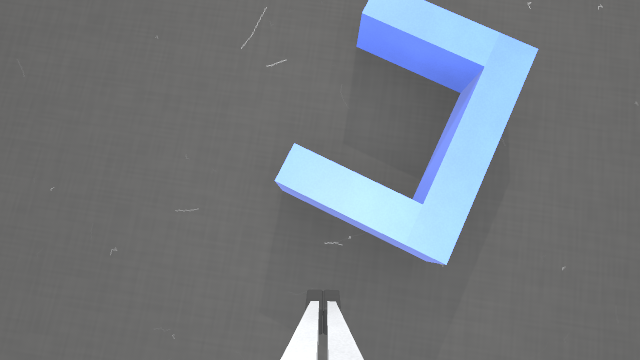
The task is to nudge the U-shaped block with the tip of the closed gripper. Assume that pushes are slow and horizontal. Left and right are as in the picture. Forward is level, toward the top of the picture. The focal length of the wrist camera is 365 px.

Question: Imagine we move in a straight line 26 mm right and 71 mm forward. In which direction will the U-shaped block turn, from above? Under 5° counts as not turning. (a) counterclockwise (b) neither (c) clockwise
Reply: c

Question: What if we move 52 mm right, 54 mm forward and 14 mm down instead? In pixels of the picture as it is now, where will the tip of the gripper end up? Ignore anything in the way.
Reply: (423, 188)

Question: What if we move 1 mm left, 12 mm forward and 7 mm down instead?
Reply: (321, 273)

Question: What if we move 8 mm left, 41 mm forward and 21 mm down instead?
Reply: (309, 214)
